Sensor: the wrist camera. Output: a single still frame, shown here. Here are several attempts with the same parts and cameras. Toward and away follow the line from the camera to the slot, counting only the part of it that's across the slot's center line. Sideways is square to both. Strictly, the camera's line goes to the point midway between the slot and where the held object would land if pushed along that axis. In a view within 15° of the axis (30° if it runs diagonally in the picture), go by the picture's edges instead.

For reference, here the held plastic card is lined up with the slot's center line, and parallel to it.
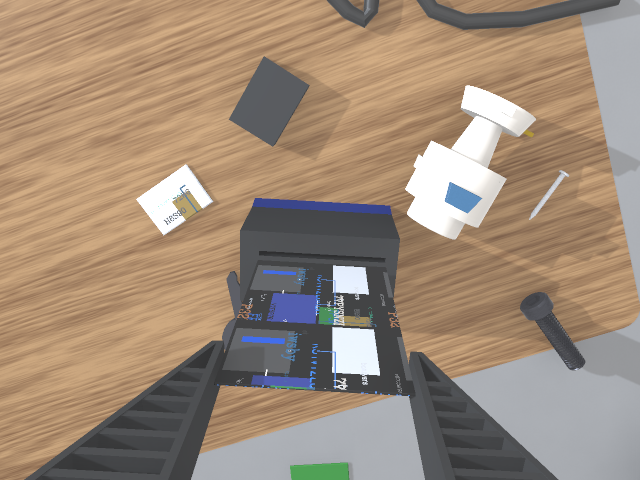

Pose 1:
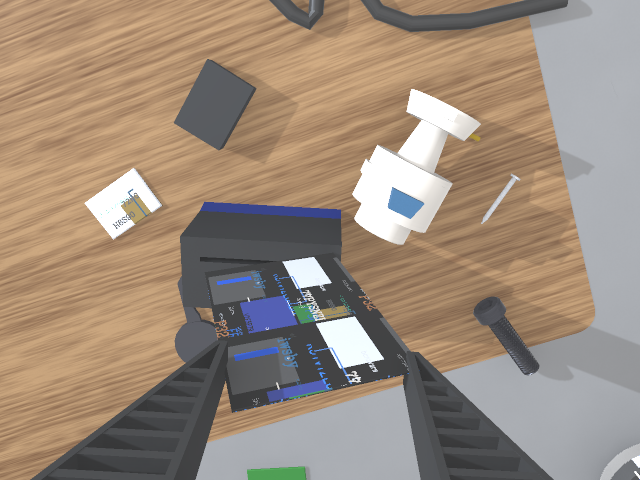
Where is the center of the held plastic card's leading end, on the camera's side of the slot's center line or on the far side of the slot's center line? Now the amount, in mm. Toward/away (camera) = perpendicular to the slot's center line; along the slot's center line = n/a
4.6 mm to the camera's side
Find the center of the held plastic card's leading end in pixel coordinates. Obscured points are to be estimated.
[270, 262]

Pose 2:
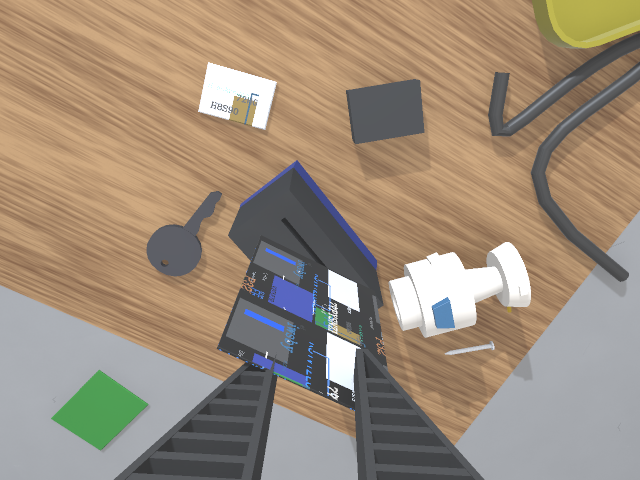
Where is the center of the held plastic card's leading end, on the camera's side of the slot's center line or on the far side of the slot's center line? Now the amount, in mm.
4.9 mm to the camera's side
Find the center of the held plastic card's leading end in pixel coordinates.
[318, 264]

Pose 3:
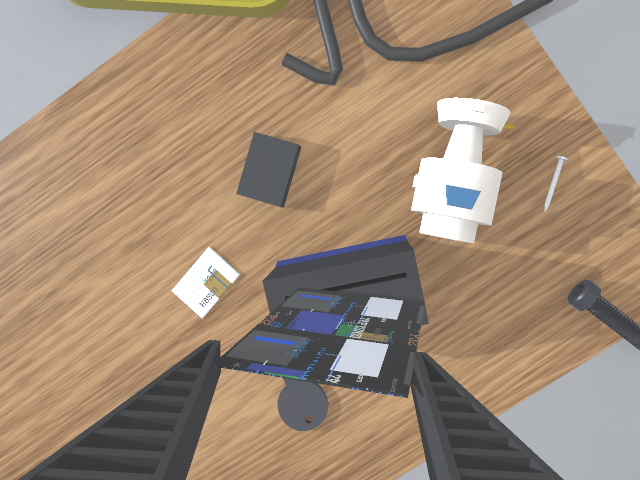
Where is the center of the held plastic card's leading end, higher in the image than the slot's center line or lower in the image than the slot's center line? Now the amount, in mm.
1.2 mm lower
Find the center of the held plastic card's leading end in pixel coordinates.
[360, 295]

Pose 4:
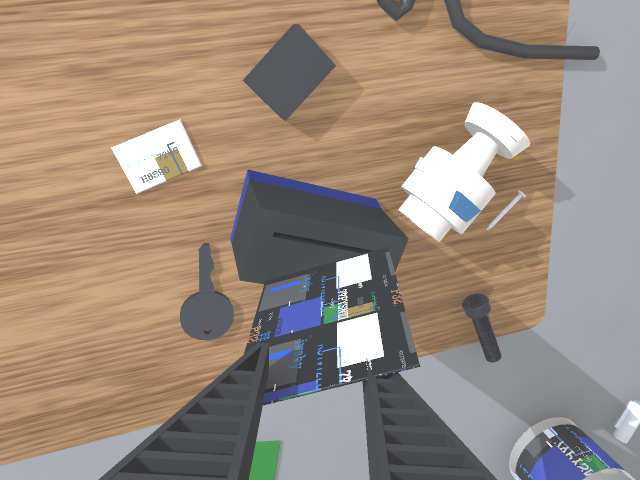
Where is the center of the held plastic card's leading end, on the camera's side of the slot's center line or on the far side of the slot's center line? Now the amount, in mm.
1.6 mm to the far side
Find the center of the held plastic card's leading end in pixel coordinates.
[326, 264]

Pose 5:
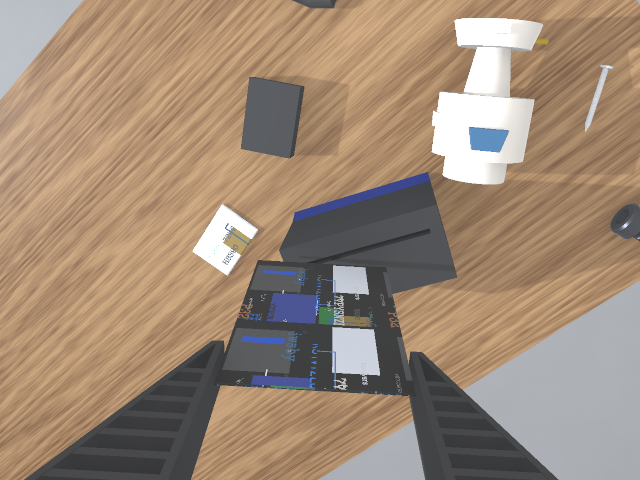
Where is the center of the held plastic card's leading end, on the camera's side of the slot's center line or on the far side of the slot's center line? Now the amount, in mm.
8.9 mm to the far side
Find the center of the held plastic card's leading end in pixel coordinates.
[321, 264]

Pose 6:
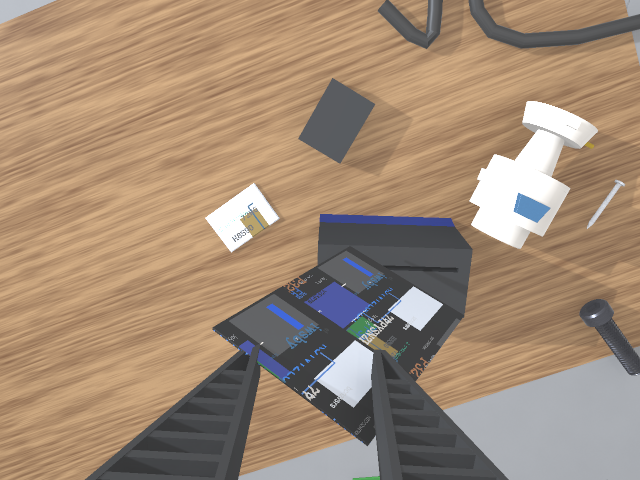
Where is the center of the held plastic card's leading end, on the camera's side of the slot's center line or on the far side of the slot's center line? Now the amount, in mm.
3.8 mm to the camera's side
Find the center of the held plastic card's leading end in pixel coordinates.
[404, 279]
